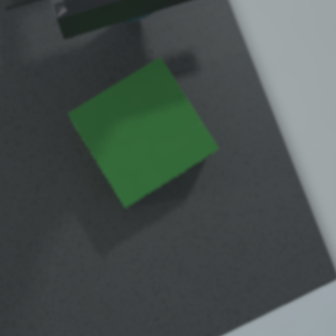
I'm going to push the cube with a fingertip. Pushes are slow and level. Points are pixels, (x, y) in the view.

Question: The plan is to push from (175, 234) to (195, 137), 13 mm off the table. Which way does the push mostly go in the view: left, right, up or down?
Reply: up

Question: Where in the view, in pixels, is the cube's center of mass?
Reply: (142, 136)

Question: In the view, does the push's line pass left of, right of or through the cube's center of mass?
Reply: Right of it

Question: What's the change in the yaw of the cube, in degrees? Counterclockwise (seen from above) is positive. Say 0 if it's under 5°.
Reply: 30
